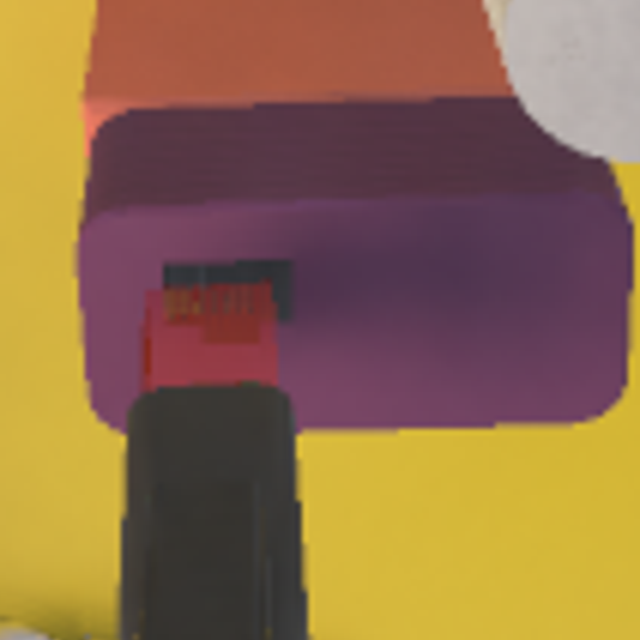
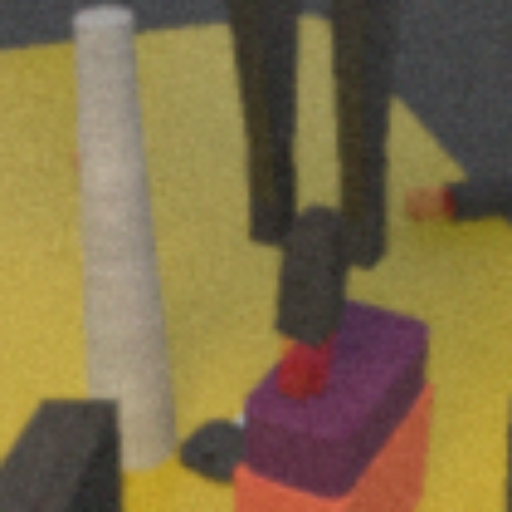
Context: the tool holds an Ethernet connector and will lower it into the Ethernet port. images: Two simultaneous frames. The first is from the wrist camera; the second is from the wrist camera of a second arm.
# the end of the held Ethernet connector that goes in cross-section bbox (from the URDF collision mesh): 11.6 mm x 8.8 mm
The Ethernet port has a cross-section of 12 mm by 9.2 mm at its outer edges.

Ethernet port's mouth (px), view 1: (228, 293)
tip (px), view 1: (210, 311)

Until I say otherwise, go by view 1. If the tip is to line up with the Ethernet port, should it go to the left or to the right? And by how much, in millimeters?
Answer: right, 2 mm
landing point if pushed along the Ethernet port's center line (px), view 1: (210, 299)

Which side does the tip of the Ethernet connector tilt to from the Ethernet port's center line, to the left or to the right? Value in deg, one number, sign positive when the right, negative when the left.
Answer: -1
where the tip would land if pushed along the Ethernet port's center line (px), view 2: (301, 389)

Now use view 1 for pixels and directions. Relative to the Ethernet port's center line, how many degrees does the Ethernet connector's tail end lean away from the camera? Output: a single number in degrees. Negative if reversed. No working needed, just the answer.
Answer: +4
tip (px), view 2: (302, 382)
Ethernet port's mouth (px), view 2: (302, 384)
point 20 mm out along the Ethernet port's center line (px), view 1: (227, 444)
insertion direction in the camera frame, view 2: [0.00, 0.77, 0.64]
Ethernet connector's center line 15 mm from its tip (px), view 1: (212, 434)
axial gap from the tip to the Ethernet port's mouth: 2 mm
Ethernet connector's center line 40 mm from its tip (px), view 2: (320, 224)
